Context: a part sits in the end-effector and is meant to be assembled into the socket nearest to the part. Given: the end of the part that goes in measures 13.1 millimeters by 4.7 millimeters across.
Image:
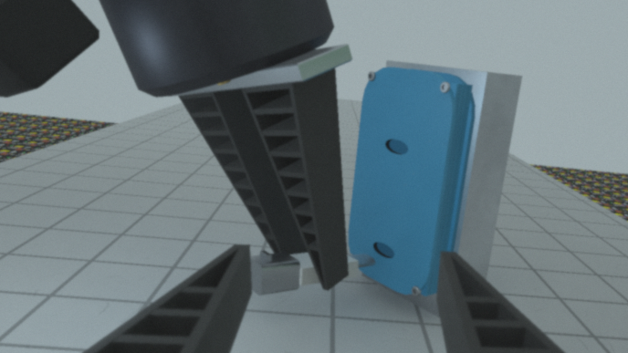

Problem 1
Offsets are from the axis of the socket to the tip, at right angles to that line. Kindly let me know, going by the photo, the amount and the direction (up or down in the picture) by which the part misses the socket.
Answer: Down, 2.9 mm
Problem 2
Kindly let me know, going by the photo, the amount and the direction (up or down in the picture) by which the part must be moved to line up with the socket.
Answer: Up, 2.9 mm
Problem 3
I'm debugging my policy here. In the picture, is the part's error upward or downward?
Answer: Downward
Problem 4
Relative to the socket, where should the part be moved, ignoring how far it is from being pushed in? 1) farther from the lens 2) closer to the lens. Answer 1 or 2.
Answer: 2
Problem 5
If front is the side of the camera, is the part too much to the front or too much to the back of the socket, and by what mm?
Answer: Too much to the back, 8.1 mm.
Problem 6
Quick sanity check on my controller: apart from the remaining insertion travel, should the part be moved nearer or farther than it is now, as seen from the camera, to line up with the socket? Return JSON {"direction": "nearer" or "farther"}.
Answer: {"direction": "nearer"}
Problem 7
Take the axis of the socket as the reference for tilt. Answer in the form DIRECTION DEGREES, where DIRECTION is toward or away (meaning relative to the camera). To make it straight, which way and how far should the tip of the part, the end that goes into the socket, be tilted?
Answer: away 5.7
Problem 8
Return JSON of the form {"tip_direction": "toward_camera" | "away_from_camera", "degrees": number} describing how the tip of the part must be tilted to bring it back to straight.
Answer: {"tip_direction": "away_from_camera", "degrees": 5.7}
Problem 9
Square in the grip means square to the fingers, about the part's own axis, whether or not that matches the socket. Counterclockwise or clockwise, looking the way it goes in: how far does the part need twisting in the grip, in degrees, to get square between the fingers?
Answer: counterclockwise, 5.7 degrees
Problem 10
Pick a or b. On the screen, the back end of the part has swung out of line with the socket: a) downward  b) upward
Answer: b
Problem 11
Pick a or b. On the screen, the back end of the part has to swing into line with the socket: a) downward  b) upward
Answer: a
